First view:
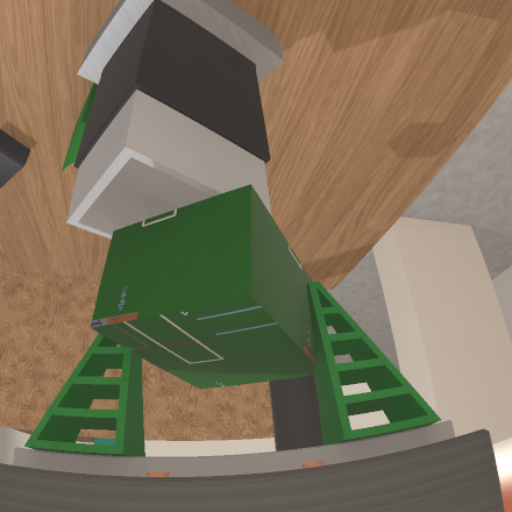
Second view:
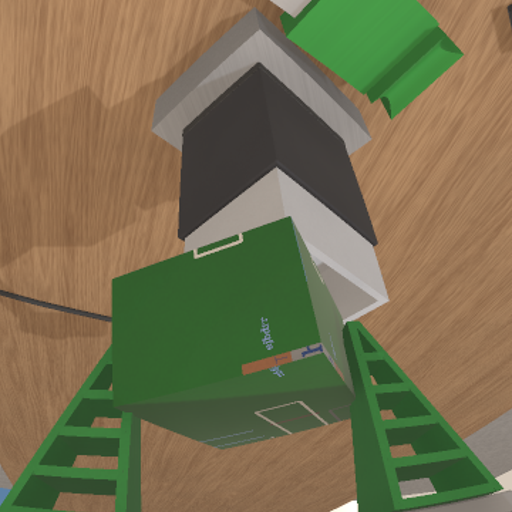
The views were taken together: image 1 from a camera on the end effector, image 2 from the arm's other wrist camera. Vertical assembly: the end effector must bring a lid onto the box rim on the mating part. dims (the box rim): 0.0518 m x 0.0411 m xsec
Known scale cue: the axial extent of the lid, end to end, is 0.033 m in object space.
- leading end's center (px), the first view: [222, 261]
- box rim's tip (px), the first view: [166, 220]
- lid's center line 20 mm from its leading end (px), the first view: [220, 316]
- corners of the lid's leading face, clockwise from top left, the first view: [113, 230], [251, 183], [315, 286], [205, 310]
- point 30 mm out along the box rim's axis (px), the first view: [163, 310]
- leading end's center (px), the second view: [241, 300]
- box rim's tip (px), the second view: [291, 300]
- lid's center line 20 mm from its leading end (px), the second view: [251, 367]
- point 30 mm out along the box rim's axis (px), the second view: [304, 388]
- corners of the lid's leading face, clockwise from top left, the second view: [111, 278], [290, 214], [341, 315], [209, 355]
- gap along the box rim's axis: 8.5 mm
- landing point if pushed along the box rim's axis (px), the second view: [239, 275]
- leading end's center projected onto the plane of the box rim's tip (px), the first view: [221, 239]
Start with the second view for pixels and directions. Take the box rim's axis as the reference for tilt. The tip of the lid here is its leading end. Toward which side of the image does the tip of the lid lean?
Left
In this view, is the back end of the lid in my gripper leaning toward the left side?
No
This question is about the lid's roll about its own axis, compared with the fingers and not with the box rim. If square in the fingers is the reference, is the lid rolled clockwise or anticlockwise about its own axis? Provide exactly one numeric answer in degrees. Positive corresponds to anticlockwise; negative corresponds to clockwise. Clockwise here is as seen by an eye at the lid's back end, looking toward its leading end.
26
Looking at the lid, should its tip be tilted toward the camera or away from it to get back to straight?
away
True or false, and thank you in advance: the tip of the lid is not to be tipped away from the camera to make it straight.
False
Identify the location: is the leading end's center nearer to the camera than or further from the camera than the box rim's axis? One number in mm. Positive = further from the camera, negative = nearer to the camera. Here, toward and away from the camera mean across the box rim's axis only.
-15.3
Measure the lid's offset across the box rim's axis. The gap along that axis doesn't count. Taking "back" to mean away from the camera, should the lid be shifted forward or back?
back
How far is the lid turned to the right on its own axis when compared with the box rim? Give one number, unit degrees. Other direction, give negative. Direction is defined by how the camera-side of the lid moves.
23
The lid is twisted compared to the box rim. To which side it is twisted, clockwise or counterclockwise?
Clockwise
